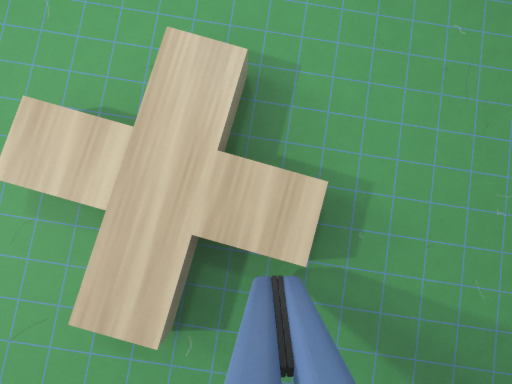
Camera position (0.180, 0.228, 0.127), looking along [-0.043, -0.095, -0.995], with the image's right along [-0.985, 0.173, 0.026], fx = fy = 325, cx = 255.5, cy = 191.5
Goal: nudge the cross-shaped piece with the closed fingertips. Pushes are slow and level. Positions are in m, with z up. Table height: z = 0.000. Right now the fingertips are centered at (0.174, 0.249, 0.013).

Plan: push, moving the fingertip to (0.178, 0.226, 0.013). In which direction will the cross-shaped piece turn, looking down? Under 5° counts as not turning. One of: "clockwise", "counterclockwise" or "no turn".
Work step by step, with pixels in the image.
The push goes from (276, 280) to (252, 215).
In the image, it goes mostly up.
The center of mass is at (169, 183).
The push's line passes right of the center of mass.
Pushing up, right of the center of mass, turns it counterclockwise.
Answer: counterclockwise
